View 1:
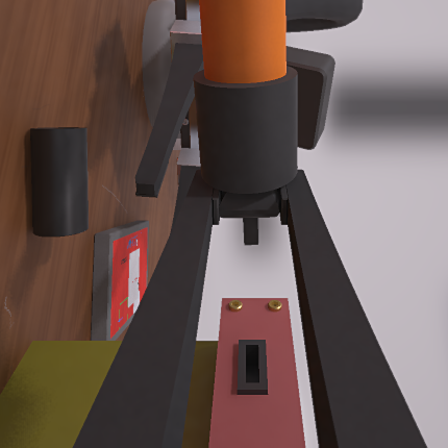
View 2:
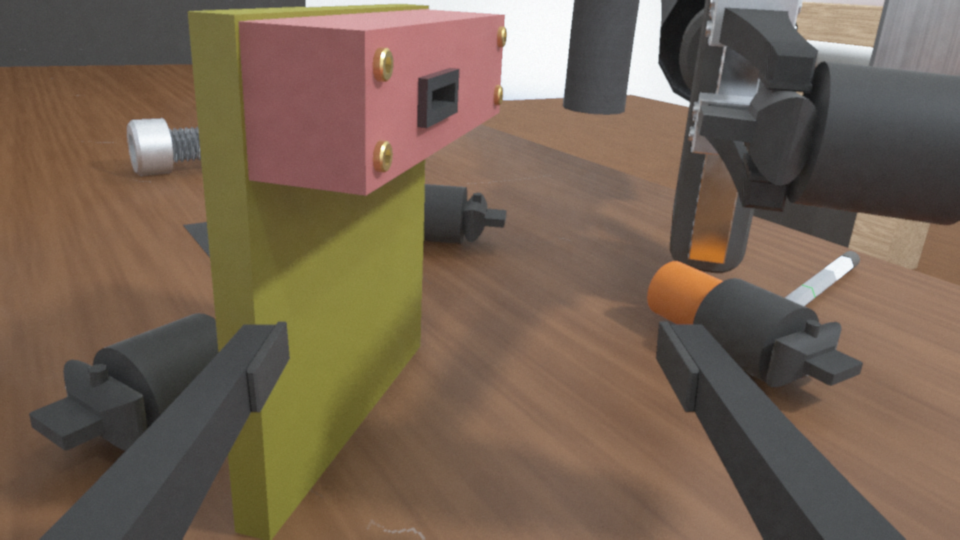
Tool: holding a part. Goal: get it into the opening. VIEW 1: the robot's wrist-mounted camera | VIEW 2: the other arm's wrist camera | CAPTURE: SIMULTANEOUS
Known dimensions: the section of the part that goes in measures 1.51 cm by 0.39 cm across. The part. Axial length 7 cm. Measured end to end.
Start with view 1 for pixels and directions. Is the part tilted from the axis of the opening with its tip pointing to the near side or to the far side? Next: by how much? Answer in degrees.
Far side, 1°

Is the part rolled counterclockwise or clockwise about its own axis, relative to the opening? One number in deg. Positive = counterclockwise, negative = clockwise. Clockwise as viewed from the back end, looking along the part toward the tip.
-2

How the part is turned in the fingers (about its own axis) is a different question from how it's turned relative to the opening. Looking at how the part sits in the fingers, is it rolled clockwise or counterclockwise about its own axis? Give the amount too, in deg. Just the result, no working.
Clockwise, 2°

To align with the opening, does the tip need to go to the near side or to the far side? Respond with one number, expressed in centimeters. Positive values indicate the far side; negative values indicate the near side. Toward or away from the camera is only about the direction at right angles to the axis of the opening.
+0.28

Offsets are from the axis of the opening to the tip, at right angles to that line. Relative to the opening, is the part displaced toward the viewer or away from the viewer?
Toward the viewer

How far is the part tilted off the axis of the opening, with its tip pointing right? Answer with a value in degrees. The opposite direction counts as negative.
+2

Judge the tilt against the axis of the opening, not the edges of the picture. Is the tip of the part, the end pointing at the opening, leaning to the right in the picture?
Yes
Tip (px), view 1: [252, 230]
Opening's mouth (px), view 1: [252, 362]
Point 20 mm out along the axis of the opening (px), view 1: [252, 311]
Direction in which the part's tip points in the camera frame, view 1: [0.04, 0.94, 0.34]
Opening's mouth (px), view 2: [444, 96]
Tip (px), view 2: [699, 119]
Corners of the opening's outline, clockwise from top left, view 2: [432, 90], [455, 81], [454, 102], [431, 113]
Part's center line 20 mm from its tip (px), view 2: [811, 134]
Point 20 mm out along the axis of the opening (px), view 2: [541, 106]
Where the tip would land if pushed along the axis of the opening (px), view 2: [448, 96]
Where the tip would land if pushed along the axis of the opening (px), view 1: [251, 369]
